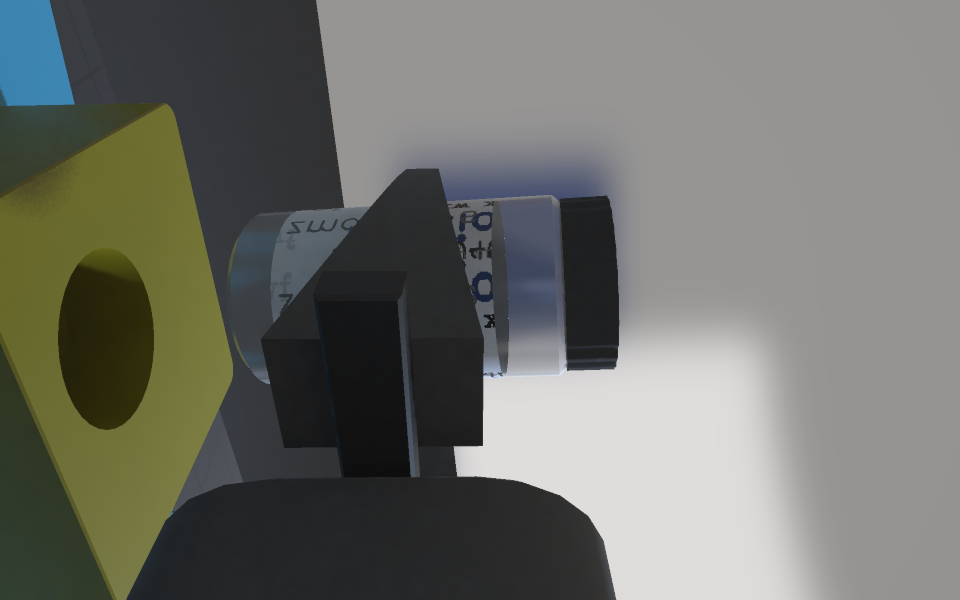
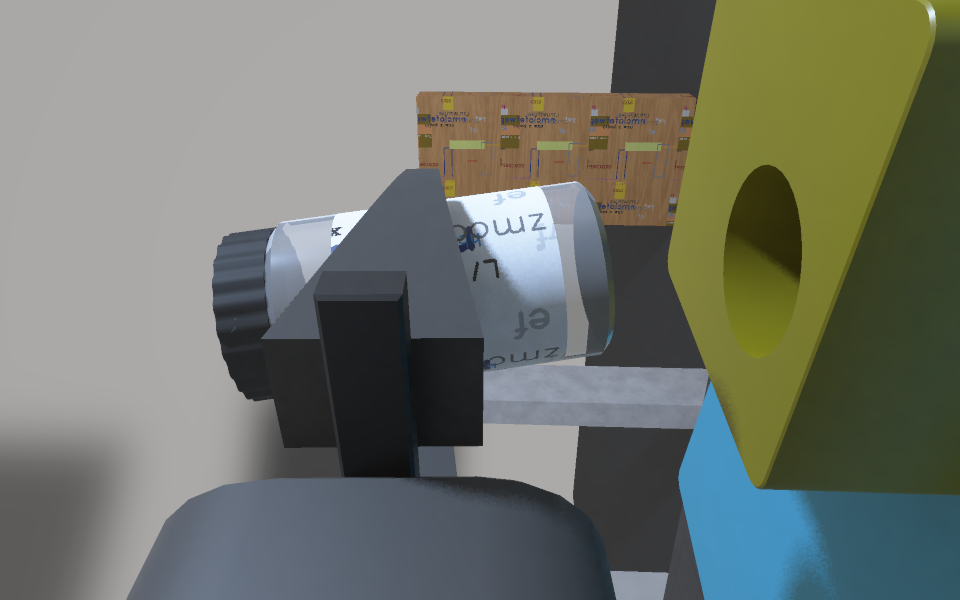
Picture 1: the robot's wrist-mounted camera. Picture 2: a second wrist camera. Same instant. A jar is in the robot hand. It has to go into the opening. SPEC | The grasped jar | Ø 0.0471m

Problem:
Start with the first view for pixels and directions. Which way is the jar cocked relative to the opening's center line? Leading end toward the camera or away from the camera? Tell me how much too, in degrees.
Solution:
away, 10 degrees

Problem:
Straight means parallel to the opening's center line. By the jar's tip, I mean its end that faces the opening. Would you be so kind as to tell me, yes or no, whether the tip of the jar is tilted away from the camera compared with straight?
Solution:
Yes

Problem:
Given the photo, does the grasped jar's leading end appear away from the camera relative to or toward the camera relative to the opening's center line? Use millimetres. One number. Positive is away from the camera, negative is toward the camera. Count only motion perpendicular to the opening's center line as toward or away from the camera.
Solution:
2.5

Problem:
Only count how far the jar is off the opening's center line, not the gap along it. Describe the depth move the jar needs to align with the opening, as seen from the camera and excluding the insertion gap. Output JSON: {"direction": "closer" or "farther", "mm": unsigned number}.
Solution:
{"direction": "closer", "mm": 2.5}
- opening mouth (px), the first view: (112, 338)
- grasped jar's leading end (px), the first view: (266, 299)
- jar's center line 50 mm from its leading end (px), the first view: (444, 290)
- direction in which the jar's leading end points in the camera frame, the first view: [-0.99, 0.05, 0.12]
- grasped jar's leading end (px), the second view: (592, 267)
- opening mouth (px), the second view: (756, 262)
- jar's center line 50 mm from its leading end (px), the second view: (409, 293)
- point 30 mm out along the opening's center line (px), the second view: (638, 259)
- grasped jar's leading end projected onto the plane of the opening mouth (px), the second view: (742, 270)
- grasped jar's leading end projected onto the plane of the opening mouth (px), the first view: (116, 304)

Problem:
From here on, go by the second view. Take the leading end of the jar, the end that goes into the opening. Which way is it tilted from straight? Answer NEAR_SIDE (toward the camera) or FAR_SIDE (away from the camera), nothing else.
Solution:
FAR_SIDE

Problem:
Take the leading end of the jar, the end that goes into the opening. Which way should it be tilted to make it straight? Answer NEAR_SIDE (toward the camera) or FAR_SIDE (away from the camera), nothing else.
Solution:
NEAR_SIDE
